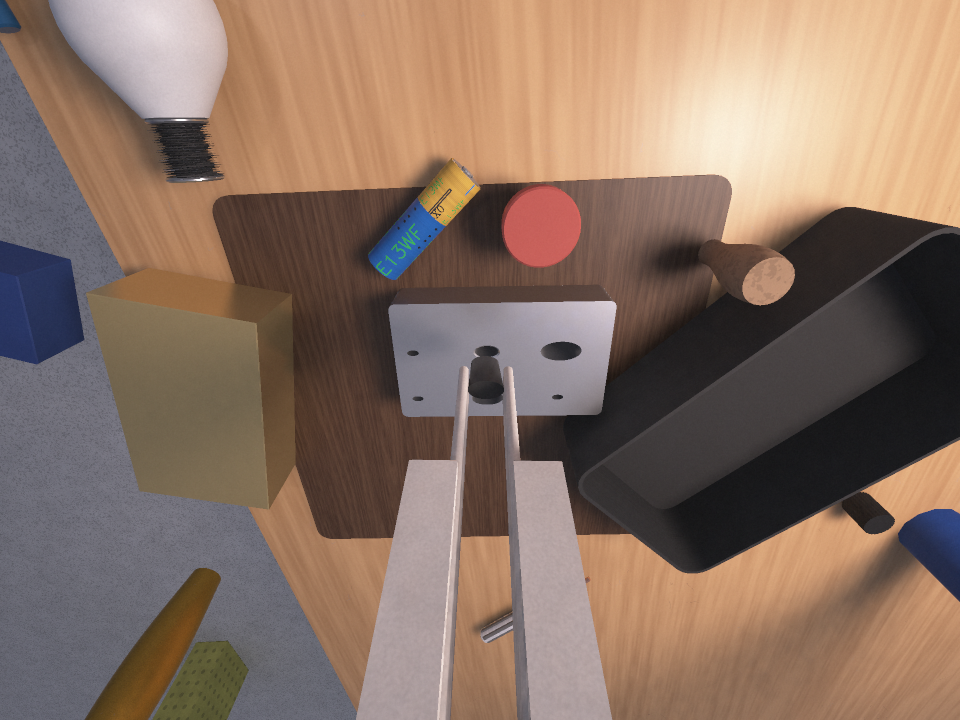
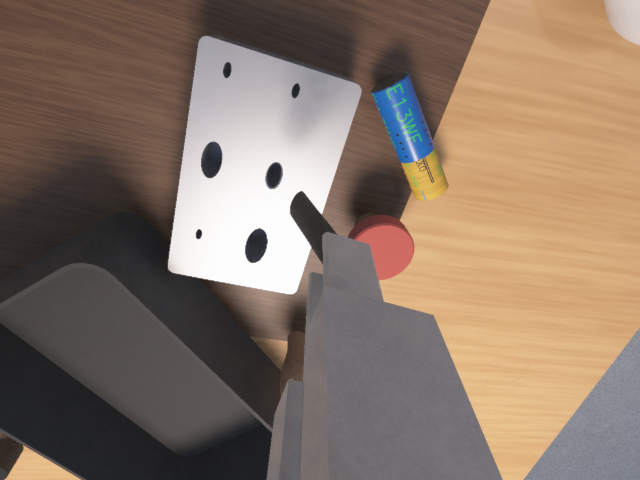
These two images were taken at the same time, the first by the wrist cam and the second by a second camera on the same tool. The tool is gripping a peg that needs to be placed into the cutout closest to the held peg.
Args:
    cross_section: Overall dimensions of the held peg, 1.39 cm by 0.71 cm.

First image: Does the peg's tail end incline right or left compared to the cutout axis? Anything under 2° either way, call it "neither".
neither

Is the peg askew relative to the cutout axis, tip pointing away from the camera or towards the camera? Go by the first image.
Away

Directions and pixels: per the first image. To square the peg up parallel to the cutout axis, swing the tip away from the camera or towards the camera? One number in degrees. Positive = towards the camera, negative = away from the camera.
18

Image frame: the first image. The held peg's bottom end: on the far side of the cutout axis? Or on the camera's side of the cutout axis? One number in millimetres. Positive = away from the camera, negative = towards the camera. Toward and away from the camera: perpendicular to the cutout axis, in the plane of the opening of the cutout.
-11.1

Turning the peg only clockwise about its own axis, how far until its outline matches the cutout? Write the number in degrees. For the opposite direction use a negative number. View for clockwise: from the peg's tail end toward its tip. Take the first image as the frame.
-1
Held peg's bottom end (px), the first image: (484, 362)
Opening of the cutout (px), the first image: (486, 352)
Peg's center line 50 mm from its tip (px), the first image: (485, 387)
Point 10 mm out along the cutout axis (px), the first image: (486, 360)
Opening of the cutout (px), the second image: (274, 175)
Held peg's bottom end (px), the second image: (297, 204)
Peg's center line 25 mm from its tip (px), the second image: (318, 233)
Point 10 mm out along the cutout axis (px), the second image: (273, 182)
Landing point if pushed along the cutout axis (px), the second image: (294, 179)
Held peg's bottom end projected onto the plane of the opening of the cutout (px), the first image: (485, 335)

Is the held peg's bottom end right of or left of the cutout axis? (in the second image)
Right

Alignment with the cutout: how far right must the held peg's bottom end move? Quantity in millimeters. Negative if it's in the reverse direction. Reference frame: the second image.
-10.9
